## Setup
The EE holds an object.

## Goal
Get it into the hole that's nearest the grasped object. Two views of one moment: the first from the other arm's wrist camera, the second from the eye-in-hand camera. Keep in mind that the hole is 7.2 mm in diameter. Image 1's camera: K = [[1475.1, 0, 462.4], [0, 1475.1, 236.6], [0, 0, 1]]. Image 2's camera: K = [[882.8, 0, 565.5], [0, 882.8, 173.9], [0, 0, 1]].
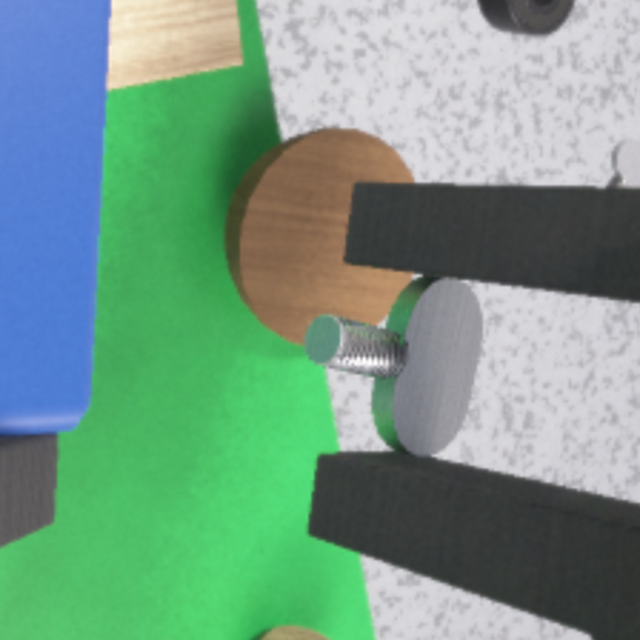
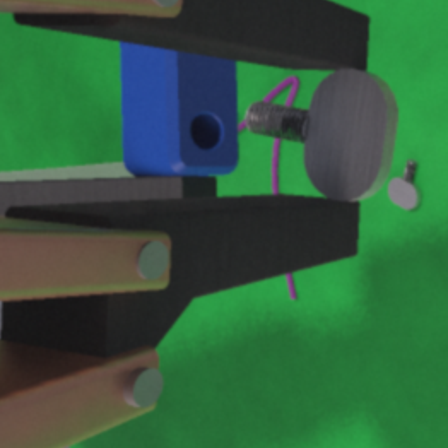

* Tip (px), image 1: (322, 339)
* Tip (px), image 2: (256, 117)
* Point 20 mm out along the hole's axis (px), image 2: (275, 124)
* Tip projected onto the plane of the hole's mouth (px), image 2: (163, 126)
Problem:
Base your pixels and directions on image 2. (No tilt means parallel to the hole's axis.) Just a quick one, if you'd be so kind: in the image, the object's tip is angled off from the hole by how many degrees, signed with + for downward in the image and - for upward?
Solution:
-13°
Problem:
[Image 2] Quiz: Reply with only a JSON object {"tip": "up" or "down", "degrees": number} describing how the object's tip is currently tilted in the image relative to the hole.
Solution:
{"tip": "up", "degrees": 13}
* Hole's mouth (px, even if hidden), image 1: (64, 340)
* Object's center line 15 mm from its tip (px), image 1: (404, 359)
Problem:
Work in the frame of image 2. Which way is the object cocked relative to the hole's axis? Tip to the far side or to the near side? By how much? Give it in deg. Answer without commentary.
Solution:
9° to the near side
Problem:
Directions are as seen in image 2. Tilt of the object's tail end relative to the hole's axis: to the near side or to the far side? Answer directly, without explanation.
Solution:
Far side
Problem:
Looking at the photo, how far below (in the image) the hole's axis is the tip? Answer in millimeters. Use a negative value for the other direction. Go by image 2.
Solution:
-1.8
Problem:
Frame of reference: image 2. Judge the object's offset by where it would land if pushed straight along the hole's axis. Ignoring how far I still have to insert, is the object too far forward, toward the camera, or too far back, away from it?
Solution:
It's too far forward.
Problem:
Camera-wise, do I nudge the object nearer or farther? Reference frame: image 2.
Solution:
farther
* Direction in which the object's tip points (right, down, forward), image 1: [-0.58, -0.21, -0.79]
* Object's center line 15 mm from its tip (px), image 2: (327, 130)
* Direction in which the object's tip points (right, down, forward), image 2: [-0.92, -0.18, 0.35]
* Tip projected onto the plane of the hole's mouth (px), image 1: (109, 347)
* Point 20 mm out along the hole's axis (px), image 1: (226, 335)
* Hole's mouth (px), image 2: (207, 131)
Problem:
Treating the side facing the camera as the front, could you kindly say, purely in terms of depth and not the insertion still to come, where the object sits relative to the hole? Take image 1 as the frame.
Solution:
In front of it
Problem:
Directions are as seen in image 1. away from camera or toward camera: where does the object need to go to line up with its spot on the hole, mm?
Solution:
away from camera, 9.6 mm
